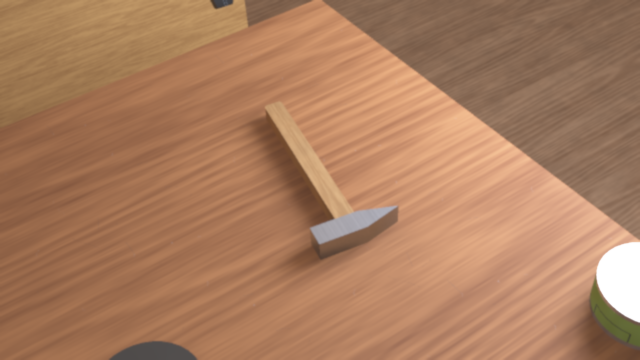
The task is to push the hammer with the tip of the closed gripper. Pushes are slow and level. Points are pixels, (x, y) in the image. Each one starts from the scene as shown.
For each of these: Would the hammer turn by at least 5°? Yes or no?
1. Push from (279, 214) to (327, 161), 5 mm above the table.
Yes
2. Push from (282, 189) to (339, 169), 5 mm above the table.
Yes
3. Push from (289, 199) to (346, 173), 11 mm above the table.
Yes
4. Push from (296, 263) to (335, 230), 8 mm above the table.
No
